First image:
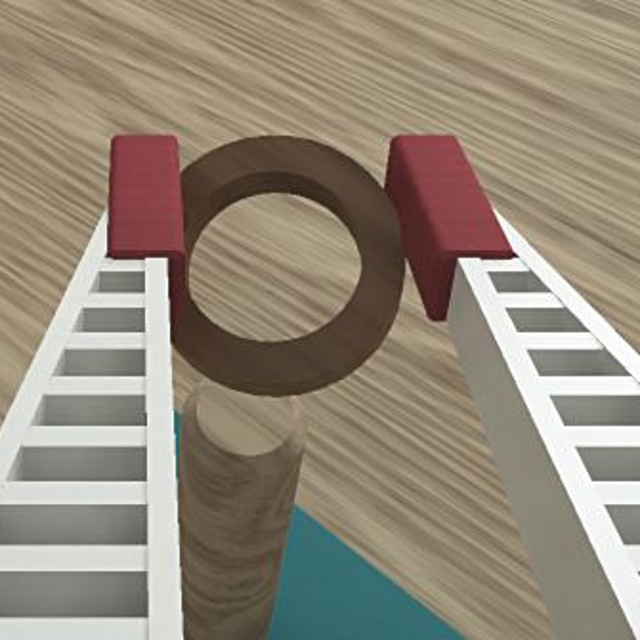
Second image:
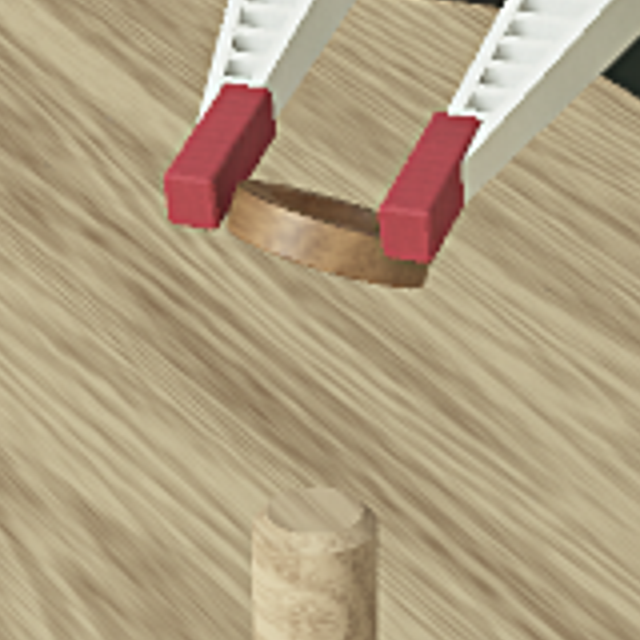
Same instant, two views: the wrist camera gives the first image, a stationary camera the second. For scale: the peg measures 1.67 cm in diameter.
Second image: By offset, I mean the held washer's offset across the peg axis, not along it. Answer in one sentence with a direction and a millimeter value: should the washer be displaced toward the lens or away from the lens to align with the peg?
It should be displaced 5 mm toward the lens.
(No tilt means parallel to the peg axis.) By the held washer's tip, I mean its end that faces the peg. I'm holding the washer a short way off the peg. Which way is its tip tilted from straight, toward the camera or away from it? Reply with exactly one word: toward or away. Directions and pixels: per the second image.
toward
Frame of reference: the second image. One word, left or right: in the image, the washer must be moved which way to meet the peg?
left
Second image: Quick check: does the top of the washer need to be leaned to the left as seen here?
Yes.
